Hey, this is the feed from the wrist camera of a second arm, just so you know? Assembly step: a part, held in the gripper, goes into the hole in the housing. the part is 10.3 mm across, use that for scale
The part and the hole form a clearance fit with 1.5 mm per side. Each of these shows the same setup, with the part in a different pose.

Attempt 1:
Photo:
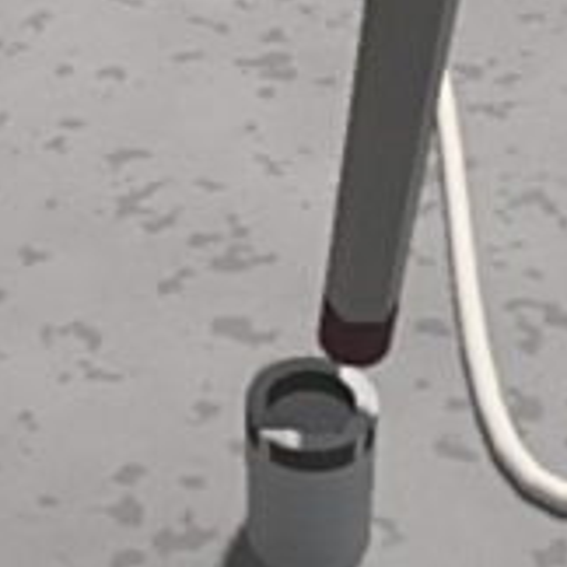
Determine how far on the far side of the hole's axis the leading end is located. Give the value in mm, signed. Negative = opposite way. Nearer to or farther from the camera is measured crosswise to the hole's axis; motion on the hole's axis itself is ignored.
-0.1
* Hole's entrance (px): (311,401)

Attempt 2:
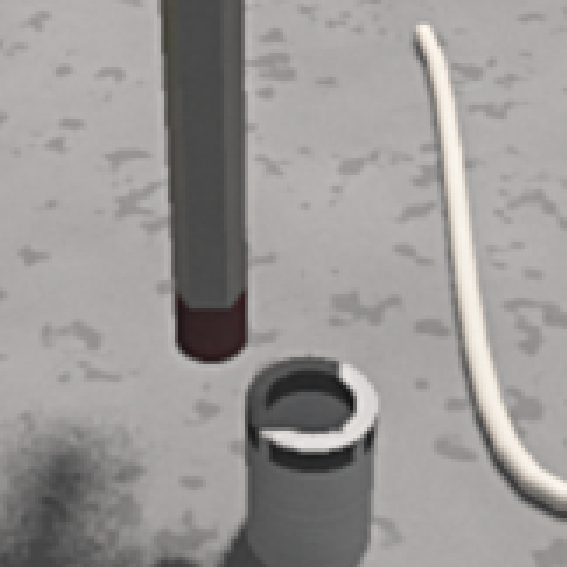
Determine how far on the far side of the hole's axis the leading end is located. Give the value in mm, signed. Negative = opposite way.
0.7
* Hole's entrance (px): (311,401)

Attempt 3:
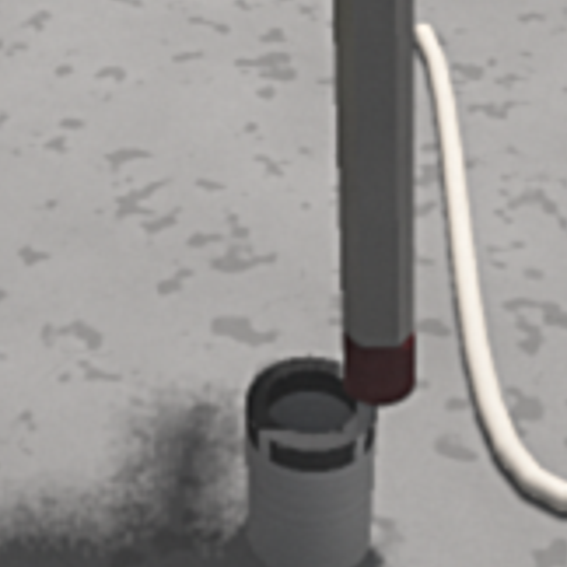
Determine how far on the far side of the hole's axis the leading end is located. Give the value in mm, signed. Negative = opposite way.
2.5
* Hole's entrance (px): (311,401)

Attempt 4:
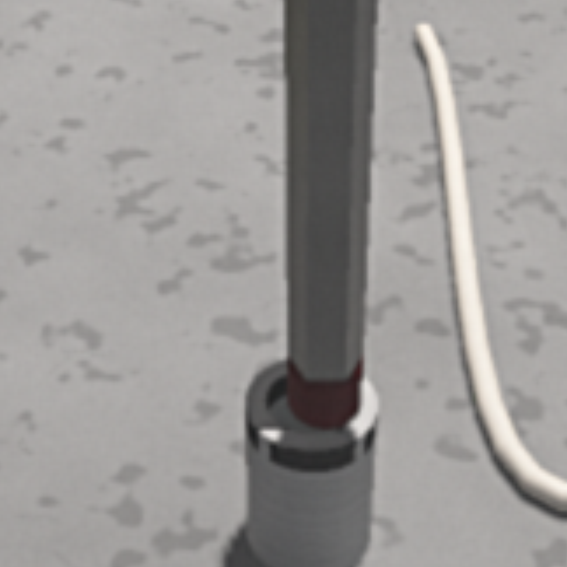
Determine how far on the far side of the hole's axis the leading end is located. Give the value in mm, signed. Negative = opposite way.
-5.0
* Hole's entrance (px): (311,401)

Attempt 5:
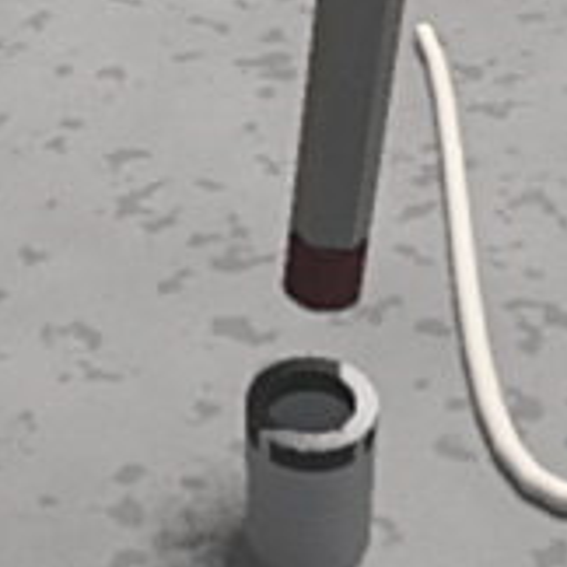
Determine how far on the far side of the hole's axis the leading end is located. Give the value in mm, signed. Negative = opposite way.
-7.4
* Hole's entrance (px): (311,401)

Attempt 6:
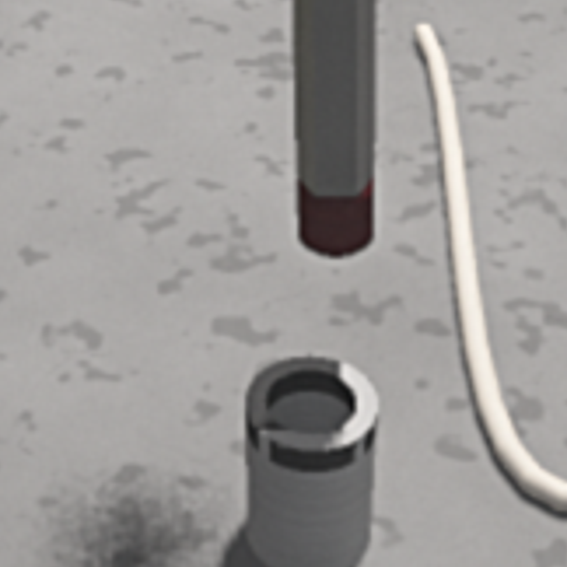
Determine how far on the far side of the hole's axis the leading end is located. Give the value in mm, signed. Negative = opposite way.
2.7
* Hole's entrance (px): (311,401)

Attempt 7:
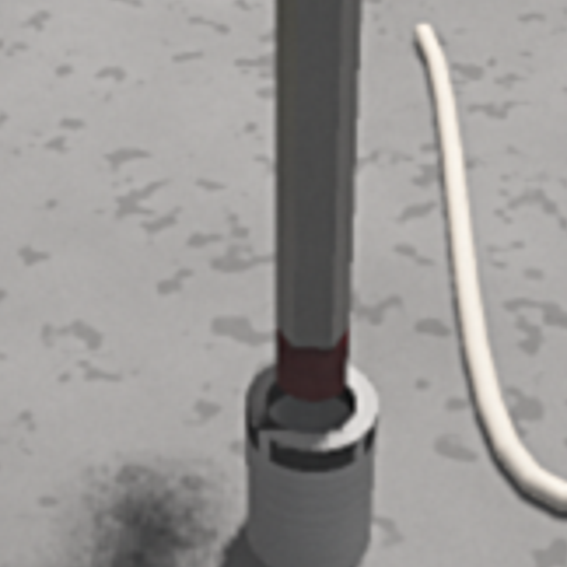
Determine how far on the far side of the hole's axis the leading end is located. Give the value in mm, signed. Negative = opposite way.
0.0
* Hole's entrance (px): (311,401)

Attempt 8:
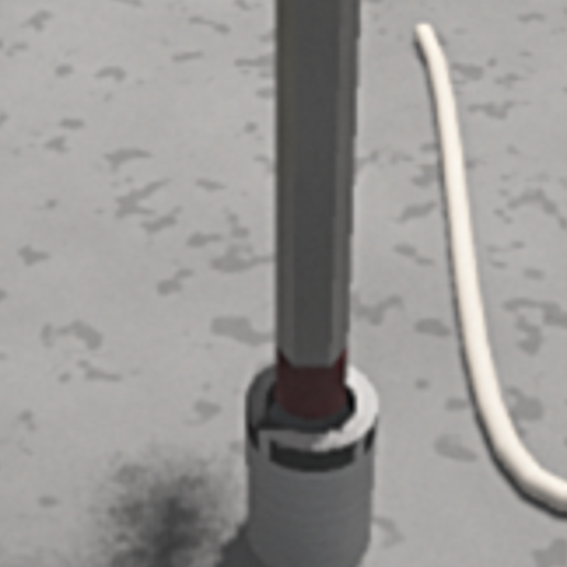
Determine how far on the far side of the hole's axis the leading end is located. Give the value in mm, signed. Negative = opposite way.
0.3
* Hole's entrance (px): (311,401)
